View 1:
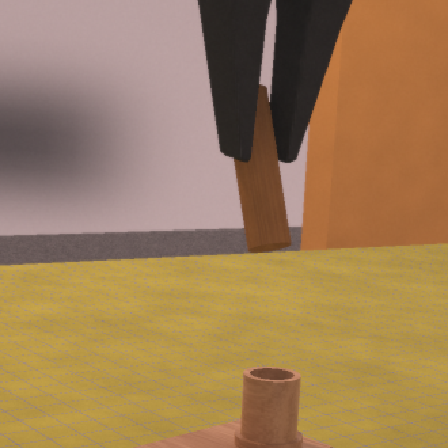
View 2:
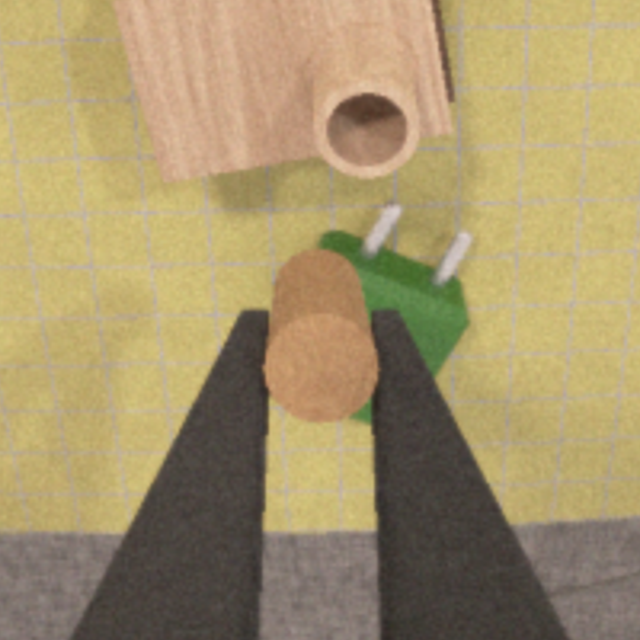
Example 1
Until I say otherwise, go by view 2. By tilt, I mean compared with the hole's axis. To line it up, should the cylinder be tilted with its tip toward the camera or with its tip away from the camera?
Tilt it 22° with its tip toward the camera.
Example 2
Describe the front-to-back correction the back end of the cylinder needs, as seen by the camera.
Leaning away from the camera
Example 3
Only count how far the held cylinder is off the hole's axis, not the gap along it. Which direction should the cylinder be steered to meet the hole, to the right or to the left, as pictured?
It should be steered to the right.
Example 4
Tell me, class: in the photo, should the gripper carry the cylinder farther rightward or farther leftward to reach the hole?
It should carry it farther rightward.
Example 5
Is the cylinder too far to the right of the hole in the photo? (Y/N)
N
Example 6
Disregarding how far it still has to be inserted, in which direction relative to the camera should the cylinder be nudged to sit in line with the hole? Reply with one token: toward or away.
toward
